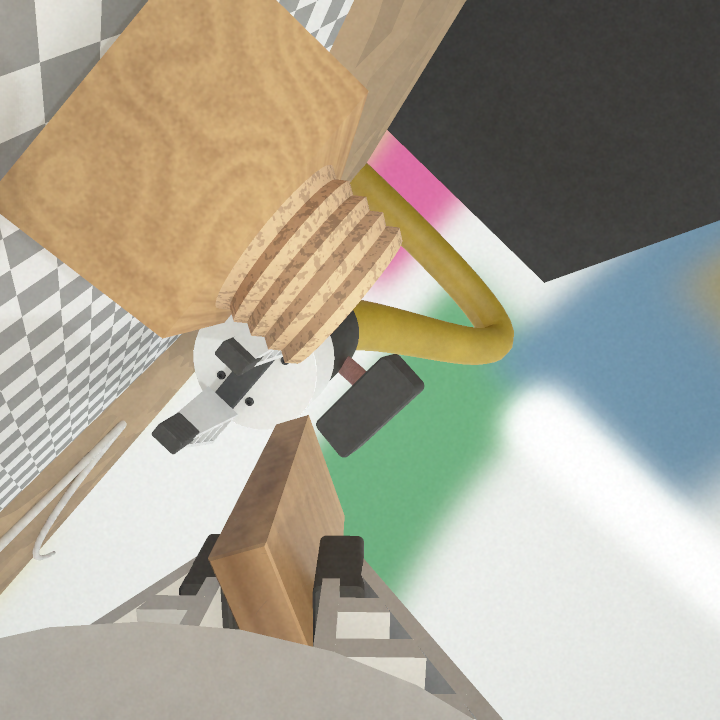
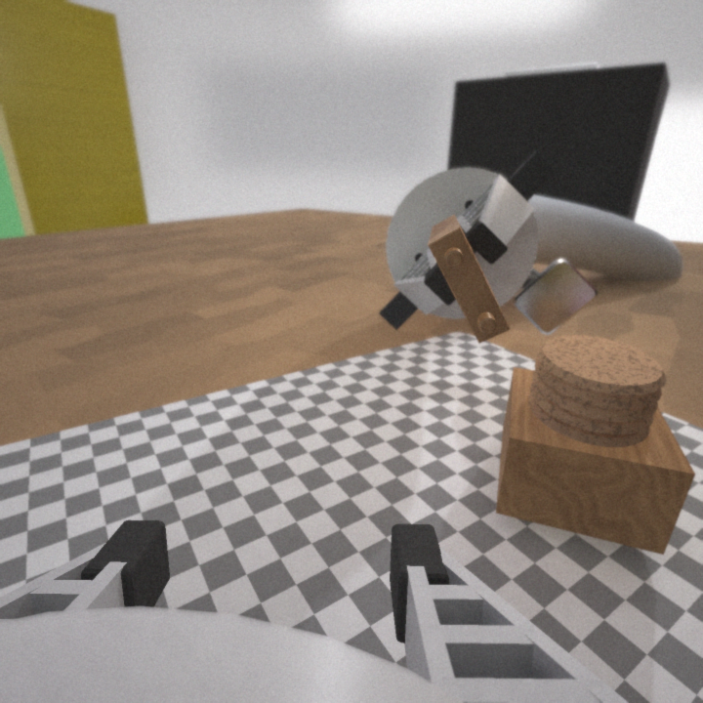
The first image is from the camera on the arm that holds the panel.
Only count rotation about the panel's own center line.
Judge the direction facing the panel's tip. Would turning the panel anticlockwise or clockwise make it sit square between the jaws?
anticlockwise
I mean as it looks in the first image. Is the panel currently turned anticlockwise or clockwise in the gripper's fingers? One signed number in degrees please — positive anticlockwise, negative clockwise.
18
